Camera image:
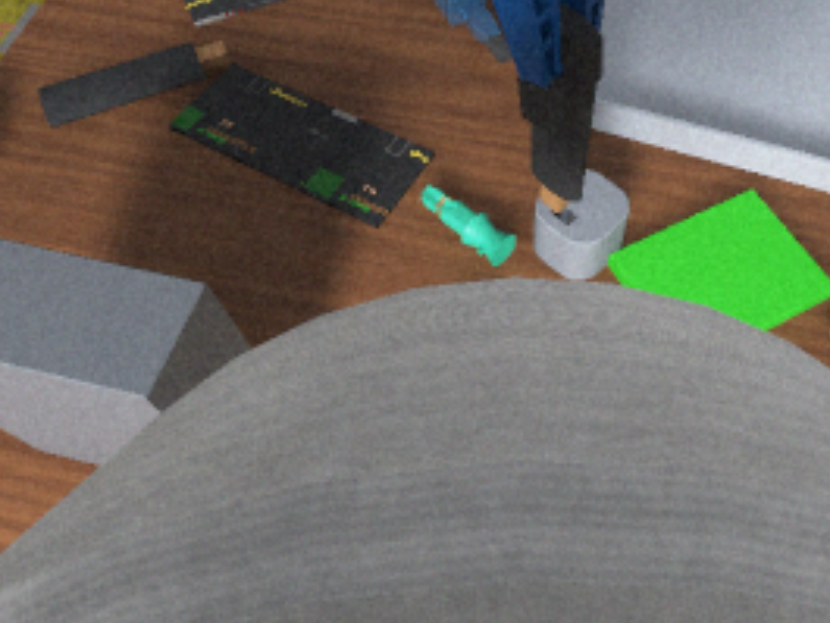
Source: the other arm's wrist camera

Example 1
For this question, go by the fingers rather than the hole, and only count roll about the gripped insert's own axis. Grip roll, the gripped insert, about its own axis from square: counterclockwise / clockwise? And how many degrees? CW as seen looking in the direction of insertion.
Can't tell exactly from this view: somewhere between 41 degrees clockwise and 4 degrees clockwise. I'd look again from closer, or from another side.
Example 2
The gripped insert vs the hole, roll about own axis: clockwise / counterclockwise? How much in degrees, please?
Can't tell exactly from this view: probably between 20 degrees clockwise and 18 degrees counterclockwise. A closer look or another angle would help.
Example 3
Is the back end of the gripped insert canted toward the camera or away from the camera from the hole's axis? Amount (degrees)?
0 degrees
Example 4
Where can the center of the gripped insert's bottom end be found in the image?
(554, 202)
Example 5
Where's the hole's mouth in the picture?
(564, 213)
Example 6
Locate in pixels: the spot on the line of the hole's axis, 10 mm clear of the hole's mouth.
(566, 197)
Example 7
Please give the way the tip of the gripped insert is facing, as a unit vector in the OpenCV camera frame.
[-0.02, 0.47, 0.88]
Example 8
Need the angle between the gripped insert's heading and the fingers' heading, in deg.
7
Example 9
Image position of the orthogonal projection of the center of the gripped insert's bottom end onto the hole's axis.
(565, 203)
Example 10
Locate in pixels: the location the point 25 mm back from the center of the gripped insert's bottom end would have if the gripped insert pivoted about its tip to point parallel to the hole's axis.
(557, 158)
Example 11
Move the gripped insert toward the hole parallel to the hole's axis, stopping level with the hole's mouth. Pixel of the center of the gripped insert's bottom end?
(553, 213)
